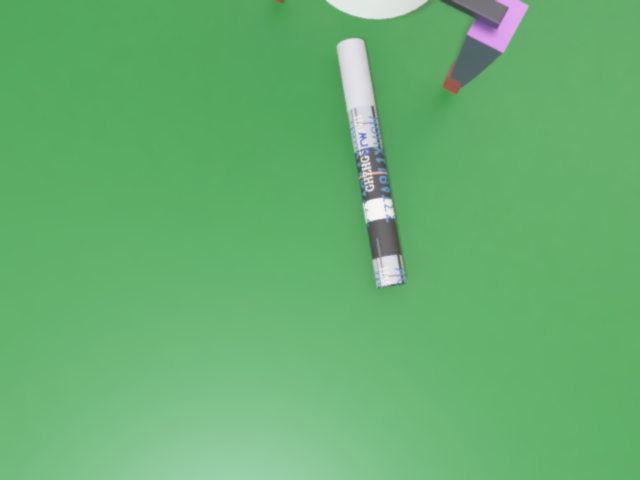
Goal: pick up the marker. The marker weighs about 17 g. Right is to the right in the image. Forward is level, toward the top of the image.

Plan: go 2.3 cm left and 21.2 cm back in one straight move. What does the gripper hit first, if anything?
Nothing
